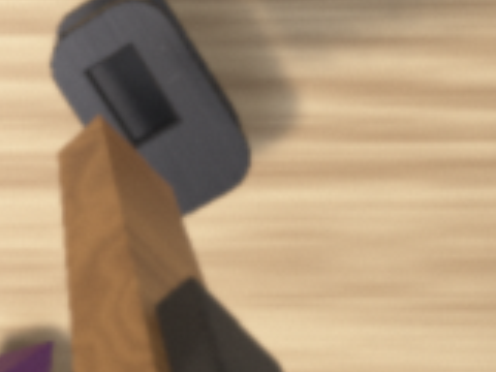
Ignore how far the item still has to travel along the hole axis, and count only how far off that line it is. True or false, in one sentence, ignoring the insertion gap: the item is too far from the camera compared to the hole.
True, it is too far from the camera.

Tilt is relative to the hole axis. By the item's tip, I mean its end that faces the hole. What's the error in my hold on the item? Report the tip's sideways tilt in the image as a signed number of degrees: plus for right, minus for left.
-4°

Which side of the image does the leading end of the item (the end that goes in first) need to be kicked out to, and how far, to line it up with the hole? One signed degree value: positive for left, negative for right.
-4°

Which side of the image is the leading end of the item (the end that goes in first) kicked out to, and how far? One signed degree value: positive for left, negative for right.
4°

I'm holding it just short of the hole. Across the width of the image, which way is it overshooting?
To the left.

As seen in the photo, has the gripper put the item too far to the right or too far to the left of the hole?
It has put it too far to the left.

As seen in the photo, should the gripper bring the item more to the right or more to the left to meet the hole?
It should bring it more to the right.

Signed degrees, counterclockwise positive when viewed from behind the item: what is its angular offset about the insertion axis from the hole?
+10

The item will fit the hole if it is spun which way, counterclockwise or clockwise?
clockwise

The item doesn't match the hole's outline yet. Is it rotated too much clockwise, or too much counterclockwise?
It's rotated too much counterclockwise.
